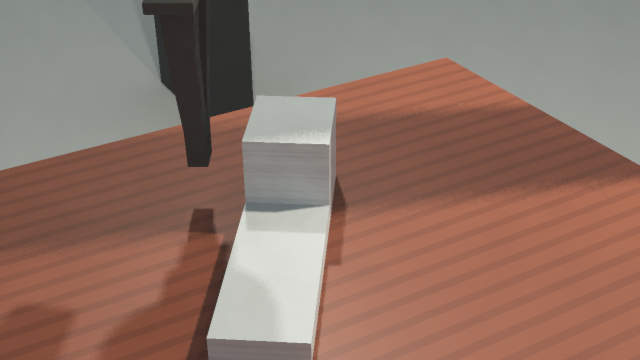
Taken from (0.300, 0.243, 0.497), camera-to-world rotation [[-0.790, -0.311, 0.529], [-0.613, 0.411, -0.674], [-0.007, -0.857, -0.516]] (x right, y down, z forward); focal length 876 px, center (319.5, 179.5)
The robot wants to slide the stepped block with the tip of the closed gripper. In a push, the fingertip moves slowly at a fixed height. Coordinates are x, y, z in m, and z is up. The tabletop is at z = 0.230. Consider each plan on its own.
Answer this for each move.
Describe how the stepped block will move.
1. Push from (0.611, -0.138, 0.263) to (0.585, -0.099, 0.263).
It slides along with almost no turn.
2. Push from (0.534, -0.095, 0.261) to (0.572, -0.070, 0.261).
It slides, and turns counterclockwise by about 15° (seen from above).
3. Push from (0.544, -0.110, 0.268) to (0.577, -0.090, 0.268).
It slides, and turns counterclockwise by about 15° (seen from above).
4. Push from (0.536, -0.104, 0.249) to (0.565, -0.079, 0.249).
It slides, and turns counterclockwise by about 10° (seen from above).
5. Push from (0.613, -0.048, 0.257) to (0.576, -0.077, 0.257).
It slides, and turns clockwise by about 15° (seen from above).
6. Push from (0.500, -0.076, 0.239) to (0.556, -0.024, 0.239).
It slides, and turns clockwise by about 35° (seen from above).
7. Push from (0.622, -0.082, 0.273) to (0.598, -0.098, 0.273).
It slides, and turns clockwise by about 10° (seen from above).
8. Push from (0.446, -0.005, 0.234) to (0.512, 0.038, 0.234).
It slides, and turns clockwise by about 20° (seen from above).
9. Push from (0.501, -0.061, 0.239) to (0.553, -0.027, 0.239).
It slides, and turns clockwise by about 30° (seen from above).
